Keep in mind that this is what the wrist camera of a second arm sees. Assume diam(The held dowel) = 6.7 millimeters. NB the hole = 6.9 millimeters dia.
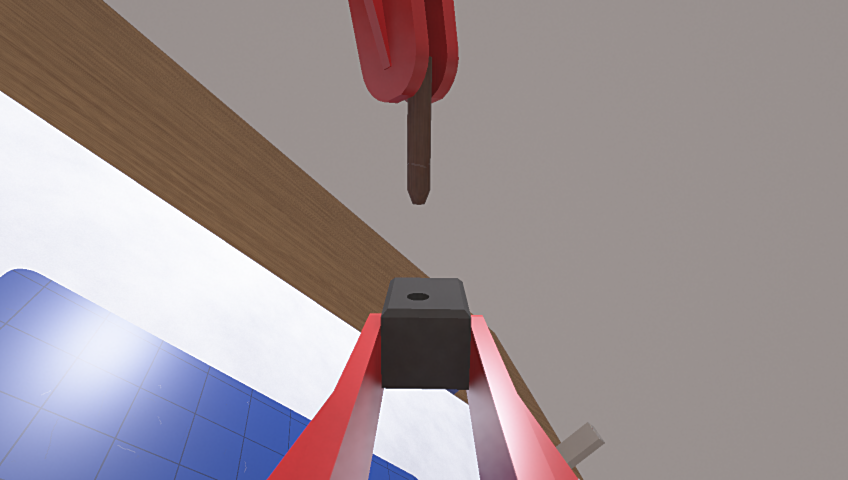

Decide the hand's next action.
It's lined up and straight, so push it straight in.
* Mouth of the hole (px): (418, 296)
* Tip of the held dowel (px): (418, 203)
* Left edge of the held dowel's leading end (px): (412, 203)
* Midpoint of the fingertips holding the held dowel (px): (414, 100)
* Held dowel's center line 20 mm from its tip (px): (419, 132)
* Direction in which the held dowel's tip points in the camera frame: [-0.01, 0.97, 0.22]
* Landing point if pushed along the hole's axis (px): (417, 296)
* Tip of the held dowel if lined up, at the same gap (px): (418, 203)
